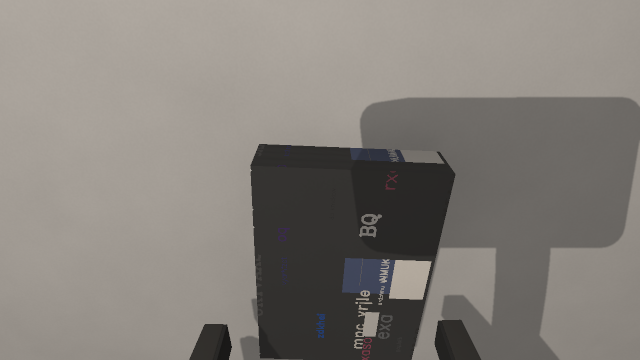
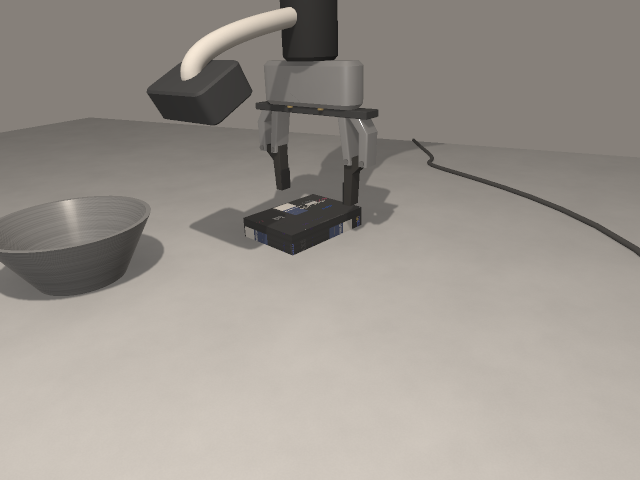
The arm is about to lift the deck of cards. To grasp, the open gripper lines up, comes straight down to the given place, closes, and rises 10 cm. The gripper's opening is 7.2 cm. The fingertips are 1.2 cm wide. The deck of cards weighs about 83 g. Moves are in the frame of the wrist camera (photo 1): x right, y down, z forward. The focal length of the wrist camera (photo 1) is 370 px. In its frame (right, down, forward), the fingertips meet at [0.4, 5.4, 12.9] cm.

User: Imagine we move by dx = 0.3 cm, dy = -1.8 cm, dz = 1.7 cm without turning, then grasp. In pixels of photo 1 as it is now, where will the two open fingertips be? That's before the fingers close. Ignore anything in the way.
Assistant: [248, 273] and [430, 269]

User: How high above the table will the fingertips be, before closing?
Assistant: 0.8 cm

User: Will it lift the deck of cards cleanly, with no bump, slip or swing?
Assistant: Yes.

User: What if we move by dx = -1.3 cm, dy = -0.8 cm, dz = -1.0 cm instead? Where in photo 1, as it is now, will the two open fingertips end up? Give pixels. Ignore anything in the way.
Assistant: [181, 325] and [405, 321]

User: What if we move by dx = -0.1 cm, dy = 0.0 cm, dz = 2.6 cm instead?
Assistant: [243, 309] and [415, 306]

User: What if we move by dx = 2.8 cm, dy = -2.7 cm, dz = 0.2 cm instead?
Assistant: [309, 257] and [514, 252]

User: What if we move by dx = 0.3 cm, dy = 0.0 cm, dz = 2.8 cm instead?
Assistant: [252, 307] and [421, 304]

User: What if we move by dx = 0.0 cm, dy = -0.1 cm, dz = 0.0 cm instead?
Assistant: [229, 332] and [435, 329]
